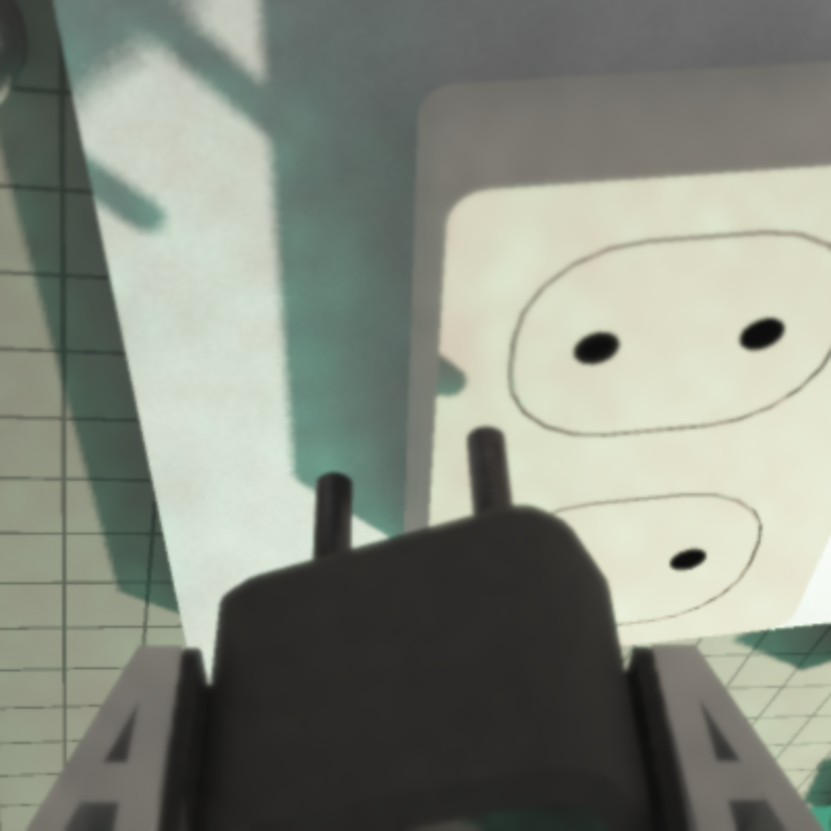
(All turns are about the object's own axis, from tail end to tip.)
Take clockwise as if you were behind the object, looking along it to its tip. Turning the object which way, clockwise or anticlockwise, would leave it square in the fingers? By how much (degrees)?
27° clockwise

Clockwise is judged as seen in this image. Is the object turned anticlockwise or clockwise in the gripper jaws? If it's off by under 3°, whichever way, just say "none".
Anticlockwise
